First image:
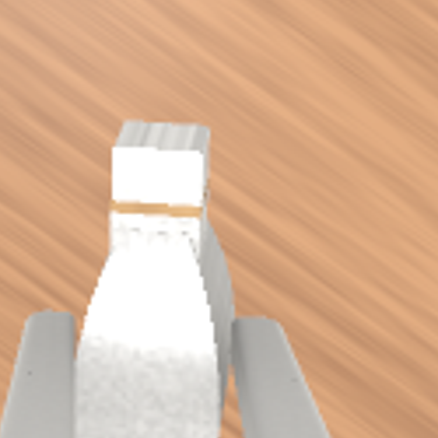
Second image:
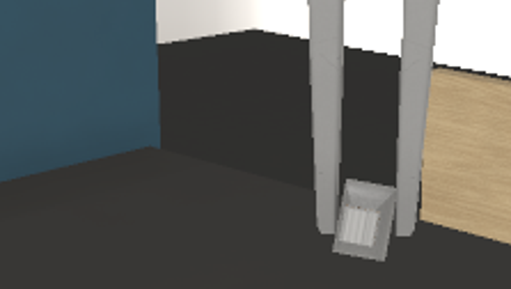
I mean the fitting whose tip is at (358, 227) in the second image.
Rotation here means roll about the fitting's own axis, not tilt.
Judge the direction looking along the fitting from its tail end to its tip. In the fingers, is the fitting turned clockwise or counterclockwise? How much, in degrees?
8.7° counterclockwise

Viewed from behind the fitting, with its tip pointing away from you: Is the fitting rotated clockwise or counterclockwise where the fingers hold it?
counterclockwise
